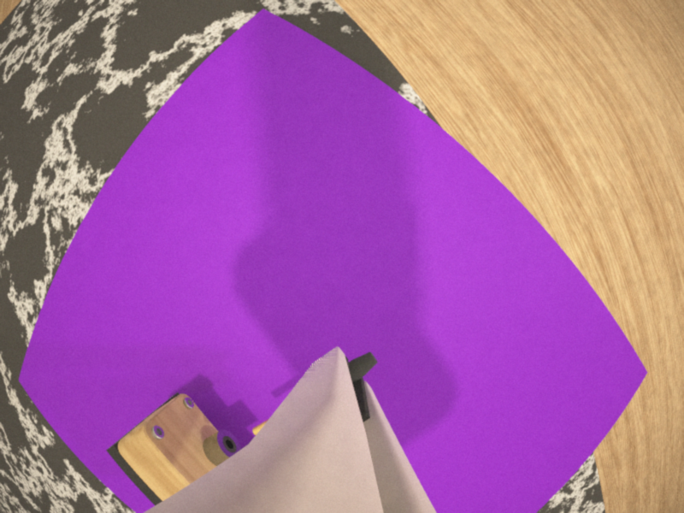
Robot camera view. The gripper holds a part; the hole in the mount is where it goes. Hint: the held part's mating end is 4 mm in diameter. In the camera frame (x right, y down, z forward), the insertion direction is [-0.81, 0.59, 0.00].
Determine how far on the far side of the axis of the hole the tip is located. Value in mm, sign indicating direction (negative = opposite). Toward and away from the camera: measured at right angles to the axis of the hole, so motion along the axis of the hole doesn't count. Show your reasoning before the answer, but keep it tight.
Tip at [254, 432], hole at [229, 444]
Gap along the axis ≈ 15.8 mm
Pushed straight in, it lands at [227, 447]
Its miss has a component of 3.1 px to the near side
Scale that way ≈ 1.32 px/mm
Offset = 3.1 / 1.32 = 2.3 mm
Answer: -2.3
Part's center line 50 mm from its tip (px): [357, 368]
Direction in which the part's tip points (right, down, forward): [-0.81, 0.59, 0.00]
